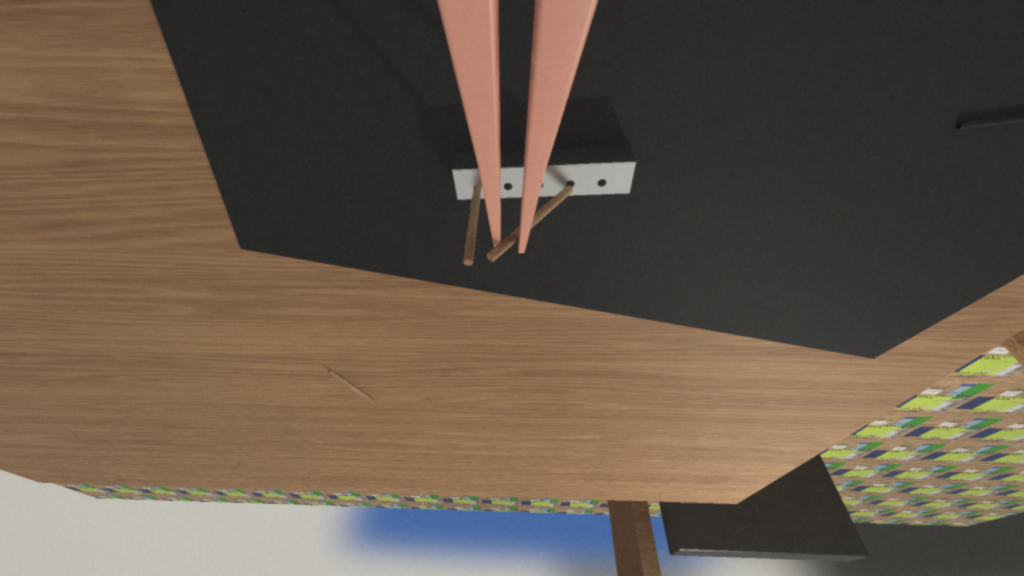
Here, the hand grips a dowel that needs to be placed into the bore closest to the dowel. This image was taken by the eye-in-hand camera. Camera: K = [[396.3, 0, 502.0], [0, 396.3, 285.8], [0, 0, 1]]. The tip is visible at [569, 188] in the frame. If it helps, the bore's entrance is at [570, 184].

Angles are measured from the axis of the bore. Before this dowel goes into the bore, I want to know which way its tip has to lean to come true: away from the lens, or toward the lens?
Toward the lens
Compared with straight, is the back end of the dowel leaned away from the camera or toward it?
Toward the camera
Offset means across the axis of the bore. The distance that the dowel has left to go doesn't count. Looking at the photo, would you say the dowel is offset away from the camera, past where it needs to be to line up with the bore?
Yes
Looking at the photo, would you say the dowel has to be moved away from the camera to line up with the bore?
No
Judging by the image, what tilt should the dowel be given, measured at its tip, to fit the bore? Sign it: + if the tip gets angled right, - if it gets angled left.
-30°
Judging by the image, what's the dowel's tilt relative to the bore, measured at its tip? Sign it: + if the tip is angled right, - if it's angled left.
30°
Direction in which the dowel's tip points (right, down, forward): [0.57, -0.55, 0.61]
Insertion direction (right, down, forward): [0.03, -0.74, 0.67]
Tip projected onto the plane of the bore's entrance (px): [569, 187]
